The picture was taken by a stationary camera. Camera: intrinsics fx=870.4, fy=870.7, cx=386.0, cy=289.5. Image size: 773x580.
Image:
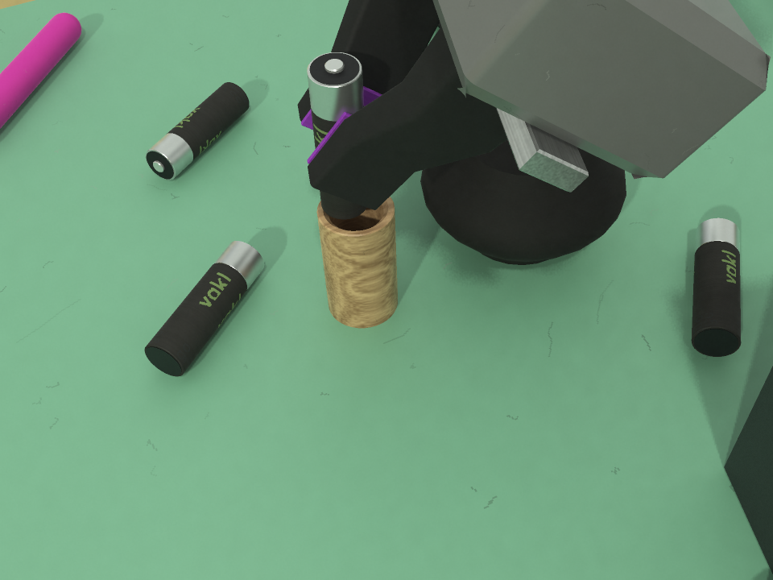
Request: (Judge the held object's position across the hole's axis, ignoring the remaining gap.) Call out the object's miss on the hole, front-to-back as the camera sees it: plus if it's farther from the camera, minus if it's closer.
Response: +2.1 mm
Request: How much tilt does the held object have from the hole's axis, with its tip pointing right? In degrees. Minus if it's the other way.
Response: -1
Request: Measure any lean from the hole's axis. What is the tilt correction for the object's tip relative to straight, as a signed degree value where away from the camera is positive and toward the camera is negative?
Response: -5°
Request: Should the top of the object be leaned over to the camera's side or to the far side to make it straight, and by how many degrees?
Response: To the far side, 5 degrees.
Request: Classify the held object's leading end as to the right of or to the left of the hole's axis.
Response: Left
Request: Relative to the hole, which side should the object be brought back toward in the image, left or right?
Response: Right
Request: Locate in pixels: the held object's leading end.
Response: (344, 202)
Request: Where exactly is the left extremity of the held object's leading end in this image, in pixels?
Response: (321, 204)
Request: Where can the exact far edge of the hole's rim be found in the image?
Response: (354, 190)
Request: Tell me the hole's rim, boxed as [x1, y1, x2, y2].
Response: [328, 190, 383, 227]
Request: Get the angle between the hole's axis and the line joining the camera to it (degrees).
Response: 48
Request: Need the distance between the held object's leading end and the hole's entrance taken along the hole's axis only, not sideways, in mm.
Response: 0.7
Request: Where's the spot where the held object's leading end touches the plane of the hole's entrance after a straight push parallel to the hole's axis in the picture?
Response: (344, 204)
